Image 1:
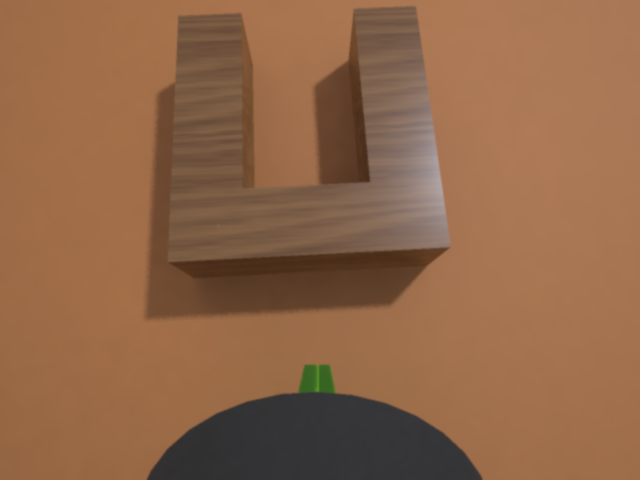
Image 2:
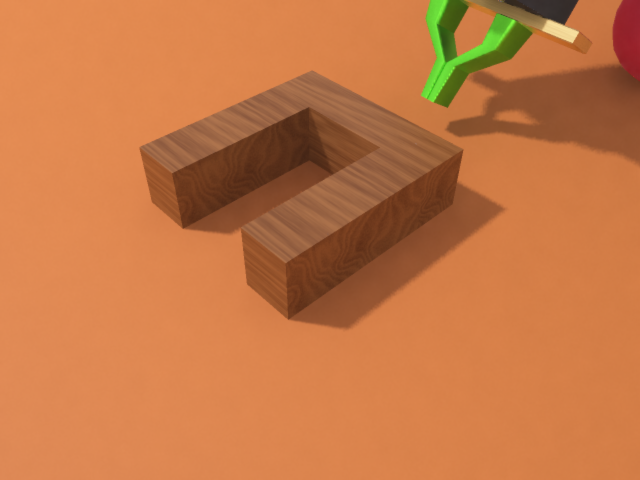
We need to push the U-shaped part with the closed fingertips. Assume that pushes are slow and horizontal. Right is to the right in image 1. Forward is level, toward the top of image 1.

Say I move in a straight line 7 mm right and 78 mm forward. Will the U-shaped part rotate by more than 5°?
Yes

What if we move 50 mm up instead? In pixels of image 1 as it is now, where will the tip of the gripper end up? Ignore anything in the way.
(316, 399)
